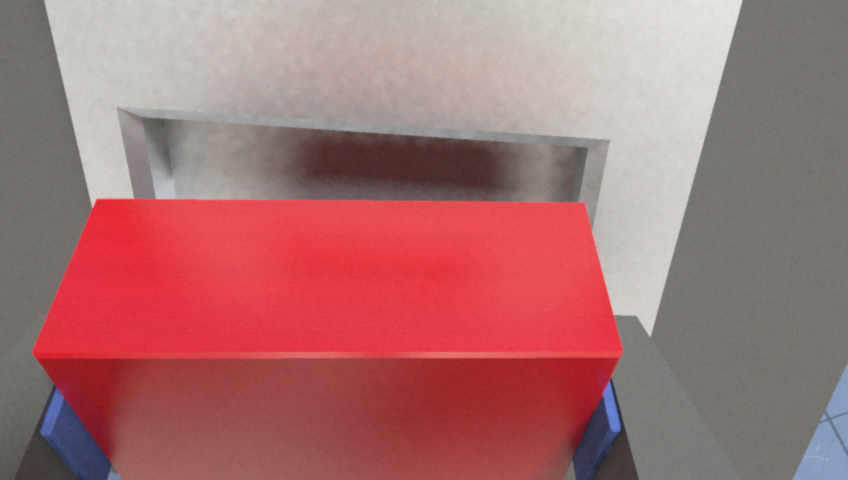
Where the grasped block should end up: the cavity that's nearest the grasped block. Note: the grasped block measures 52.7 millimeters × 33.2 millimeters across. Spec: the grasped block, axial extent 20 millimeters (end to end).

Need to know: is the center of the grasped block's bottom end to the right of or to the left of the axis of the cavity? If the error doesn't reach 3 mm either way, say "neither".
neither
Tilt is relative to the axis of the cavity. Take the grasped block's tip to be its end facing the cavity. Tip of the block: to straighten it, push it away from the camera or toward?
Away
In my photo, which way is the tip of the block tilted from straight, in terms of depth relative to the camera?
Toward the camera
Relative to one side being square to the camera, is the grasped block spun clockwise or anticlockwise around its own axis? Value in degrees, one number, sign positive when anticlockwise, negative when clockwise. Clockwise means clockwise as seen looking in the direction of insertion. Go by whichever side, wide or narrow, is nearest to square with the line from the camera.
4
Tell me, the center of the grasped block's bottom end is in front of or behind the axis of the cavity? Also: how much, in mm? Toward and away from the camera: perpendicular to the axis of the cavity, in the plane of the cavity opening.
In front, 1 mm
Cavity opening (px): (360, 264)
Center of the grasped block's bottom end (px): (351, 291)
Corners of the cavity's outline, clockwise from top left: (134, 122), (590, 153), (548, 383), (176, 352)
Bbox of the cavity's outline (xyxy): [134, 122, 590, 383]
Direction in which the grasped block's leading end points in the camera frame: [-0.03, -0.74, 0.67]
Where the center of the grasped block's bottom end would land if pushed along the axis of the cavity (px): (360, 259)
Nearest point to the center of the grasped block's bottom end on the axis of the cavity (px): (351, 297)
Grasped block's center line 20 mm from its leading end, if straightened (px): (319, 403)
